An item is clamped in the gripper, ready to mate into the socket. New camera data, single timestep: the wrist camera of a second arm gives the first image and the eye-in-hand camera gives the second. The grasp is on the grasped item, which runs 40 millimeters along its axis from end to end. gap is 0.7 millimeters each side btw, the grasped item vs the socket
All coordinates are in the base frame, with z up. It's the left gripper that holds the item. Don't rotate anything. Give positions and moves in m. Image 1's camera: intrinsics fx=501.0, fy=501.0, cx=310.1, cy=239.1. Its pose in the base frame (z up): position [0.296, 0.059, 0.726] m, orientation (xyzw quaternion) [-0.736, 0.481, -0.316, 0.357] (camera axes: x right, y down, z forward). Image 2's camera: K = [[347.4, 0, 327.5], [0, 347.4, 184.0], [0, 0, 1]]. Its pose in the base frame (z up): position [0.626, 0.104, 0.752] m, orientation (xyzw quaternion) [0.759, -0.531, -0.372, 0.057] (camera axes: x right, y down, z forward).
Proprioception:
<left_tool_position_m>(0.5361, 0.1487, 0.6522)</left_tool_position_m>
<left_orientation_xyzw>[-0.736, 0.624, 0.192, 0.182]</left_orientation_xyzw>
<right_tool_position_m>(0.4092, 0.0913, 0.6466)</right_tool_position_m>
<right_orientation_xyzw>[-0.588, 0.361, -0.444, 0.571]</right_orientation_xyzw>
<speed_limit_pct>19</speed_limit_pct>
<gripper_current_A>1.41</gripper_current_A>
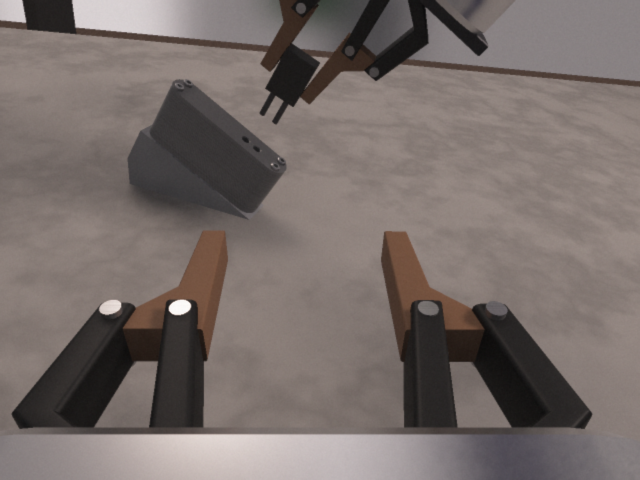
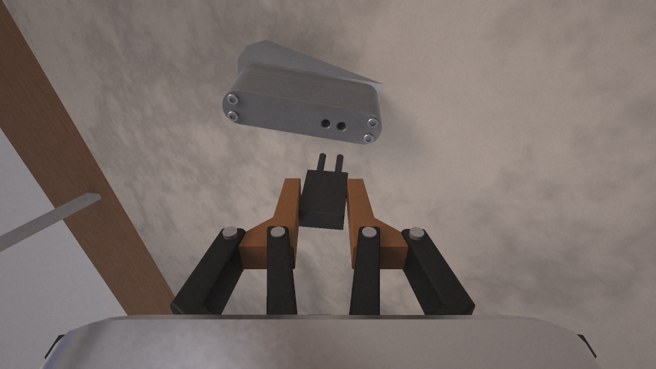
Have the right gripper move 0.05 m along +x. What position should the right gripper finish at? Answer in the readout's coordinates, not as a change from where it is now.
(0.4592, 0.0913, 0.6466)

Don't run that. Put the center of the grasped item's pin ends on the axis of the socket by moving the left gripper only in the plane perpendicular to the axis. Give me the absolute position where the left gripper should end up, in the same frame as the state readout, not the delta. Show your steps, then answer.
Now at (0.5361, 0.1487, 0.6522)
Move by (0.0040, 0.0004, 0.0002)
x: 0.5361 + 0.0040 = 0.5401
y: 0.1487 + 0.0004 = 0.1491
z: 0.6522 + 0.0002 = 0.6524
Answer: (0.5401, 0.1491, 0.6524)

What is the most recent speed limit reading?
19%
